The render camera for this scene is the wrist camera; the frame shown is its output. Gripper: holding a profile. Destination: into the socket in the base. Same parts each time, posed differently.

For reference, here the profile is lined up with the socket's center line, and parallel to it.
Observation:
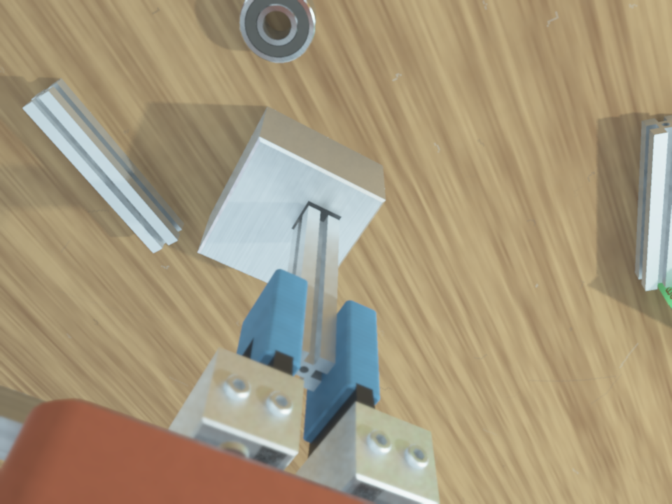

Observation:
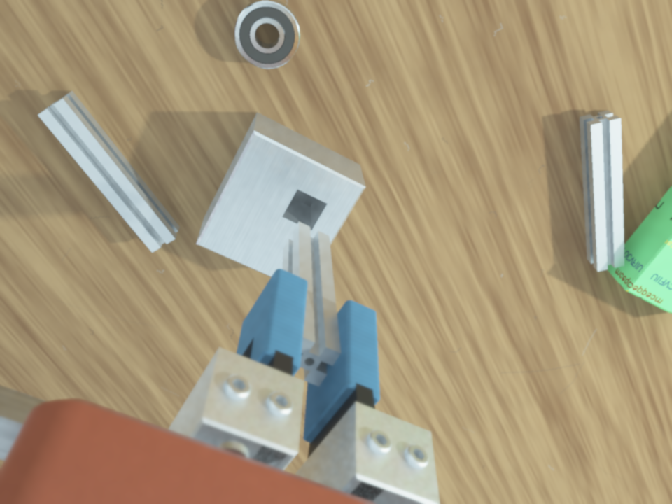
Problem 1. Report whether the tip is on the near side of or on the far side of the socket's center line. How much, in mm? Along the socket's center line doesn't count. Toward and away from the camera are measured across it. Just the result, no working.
0 mm

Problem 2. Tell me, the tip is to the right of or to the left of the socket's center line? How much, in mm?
0 mm

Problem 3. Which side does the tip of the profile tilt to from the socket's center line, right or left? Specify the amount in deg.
0°

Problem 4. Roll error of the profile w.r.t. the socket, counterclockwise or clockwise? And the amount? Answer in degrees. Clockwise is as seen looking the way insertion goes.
0°

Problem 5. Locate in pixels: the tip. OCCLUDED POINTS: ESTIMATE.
(306, 242)

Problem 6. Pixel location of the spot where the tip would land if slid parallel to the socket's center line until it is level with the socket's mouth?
(305, 209)

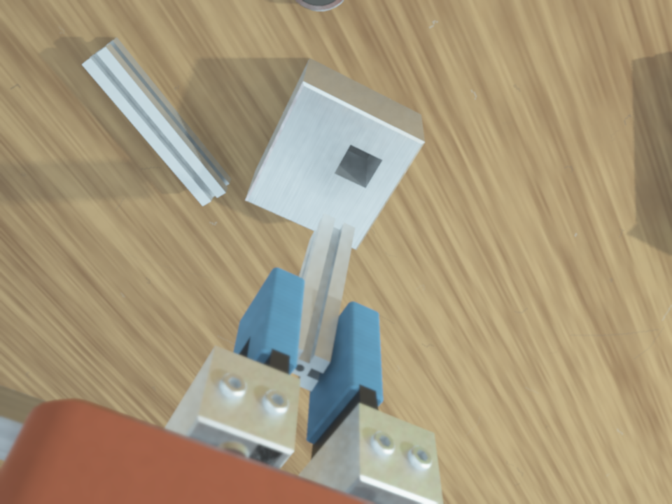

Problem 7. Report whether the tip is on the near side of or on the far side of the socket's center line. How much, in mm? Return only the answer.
far side, 13 mm

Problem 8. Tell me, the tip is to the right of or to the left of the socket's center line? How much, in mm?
left, 6 mm

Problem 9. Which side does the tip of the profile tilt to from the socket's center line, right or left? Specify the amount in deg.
right, 4°

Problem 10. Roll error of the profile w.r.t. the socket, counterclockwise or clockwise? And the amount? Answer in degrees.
counterclockwise, 2°

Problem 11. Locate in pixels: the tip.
(332, 233)

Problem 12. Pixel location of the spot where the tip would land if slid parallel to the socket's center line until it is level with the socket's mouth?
(336, 201)

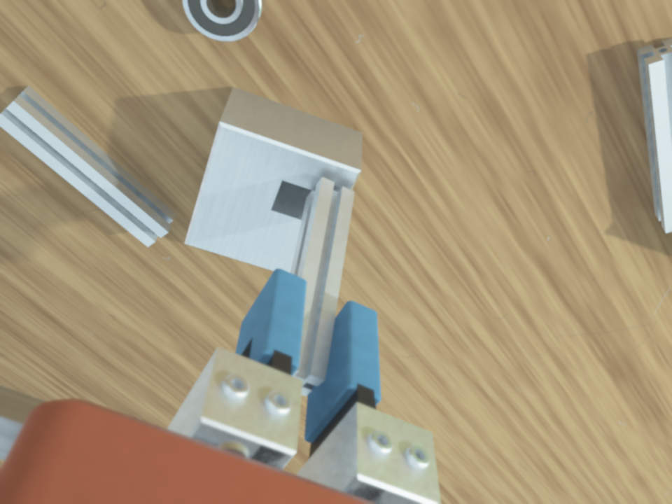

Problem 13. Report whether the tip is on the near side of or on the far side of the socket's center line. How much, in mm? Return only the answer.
near side, 5 mm

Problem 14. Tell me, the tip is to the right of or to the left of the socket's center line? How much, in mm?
right, 10 mm

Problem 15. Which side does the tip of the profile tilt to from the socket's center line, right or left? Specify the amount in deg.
right, 3°

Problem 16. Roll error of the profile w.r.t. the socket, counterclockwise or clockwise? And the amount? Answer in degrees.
clockwise, 9°

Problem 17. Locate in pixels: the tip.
(330, 194)

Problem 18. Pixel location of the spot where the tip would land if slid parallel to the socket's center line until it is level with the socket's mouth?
(330, 191)

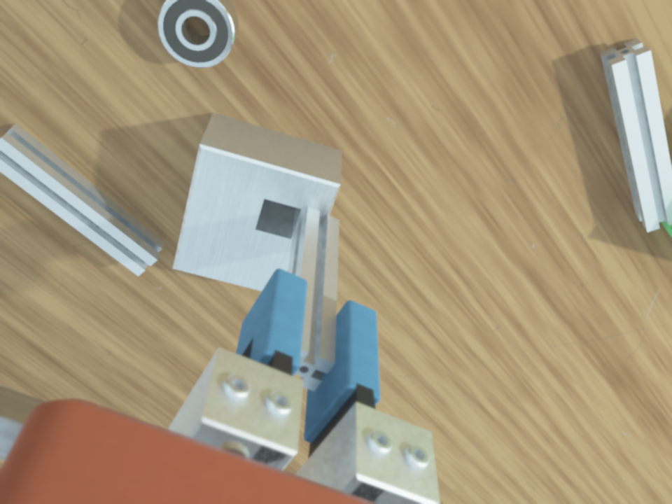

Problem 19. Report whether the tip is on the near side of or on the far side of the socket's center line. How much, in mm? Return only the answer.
0 mm

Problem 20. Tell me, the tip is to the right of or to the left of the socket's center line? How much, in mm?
right, 11 mm

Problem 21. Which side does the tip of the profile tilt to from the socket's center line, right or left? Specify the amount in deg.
0°

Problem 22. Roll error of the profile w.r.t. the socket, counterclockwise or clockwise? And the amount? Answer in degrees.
clockwise, 10°

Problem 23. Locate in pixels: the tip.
(316, 226)

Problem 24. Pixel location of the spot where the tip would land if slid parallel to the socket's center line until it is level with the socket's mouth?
(316, 225)

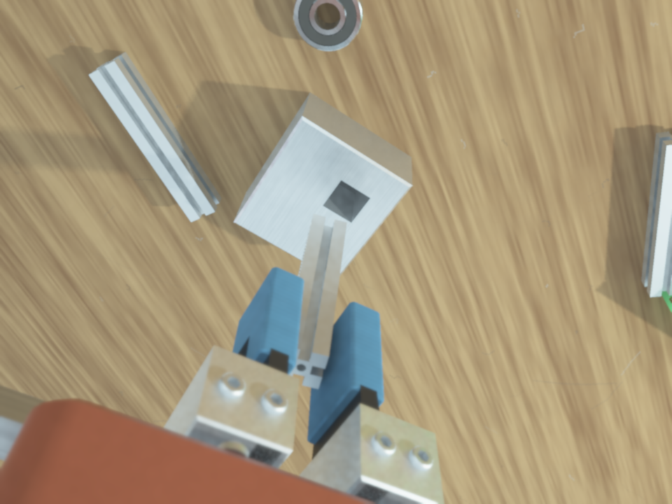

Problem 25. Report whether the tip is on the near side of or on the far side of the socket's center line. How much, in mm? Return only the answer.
far side, 1 mm

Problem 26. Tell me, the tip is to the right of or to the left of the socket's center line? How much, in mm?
left, 5 mm

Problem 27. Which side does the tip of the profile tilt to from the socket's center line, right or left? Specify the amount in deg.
0°

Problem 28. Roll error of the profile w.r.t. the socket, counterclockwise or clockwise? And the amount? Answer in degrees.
counterclockwise, 18°

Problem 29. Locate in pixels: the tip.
(326, 232)

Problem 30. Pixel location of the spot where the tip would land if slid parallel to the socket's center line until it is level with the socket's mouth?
(331, 201)

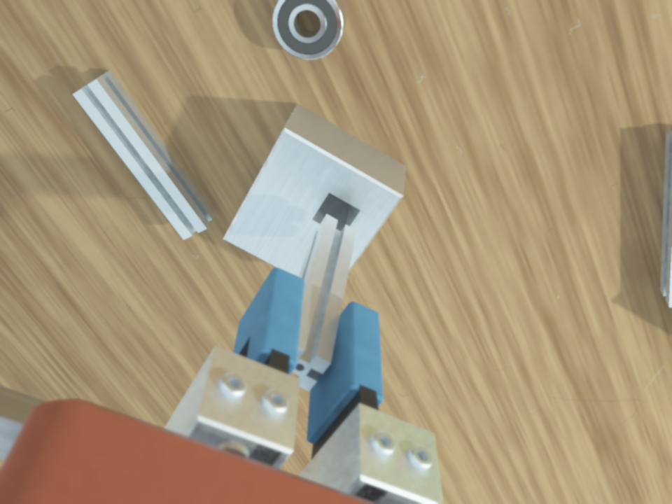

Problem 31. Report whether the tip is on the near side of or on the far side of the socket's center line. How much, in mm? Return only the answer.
far side, 1 mm

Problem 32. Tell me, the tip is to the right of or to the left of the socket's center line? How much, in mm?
right, 1 mm

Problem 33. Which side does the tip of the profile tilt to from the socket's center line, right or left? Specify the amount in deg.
0°

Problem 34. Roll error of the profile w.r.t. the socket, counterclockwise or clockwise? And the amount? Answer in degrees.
0°

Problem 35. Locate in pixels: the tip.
(333, 234)

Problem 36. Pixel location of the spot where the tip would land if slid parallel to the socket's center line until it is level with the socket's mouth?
(337, 219)
